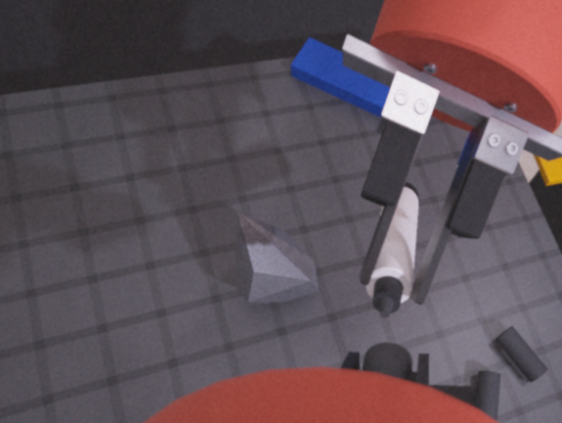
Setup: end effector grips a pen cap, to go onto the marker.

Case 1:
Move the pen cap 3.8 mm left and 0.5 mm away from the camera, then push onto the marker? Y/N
No. Swing the pen cap's rear end 2° away from the camera, pivoting on its leading end. Then make that move, and push it straight on.
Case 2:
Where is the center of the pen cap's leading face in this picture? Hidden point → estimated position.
[388, 359]
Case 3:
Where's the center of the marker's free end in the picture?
[384, 314]
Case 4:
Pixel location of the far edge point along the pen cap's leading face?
[386, 376]
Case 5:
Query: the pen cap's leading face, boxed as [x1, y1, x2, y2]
[364, 341, 412, 376]
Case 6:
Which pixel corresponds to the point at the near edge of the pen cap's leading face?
[391, 342]
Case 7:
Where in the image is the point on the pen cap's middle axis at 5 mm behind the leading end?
[387, 369]
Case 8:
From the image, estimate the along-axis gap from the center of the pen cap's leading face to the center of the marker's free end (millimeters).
26.0
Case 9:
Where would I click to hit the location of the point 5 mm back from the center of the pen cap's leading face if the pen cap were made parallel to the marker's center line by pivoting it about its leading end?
[387, 369]
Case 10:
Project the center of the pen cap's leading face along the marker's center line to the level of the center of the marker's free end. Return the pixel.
[393, 314]
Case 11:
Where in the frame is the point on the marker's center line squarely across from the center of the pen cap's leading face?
[378, 359]
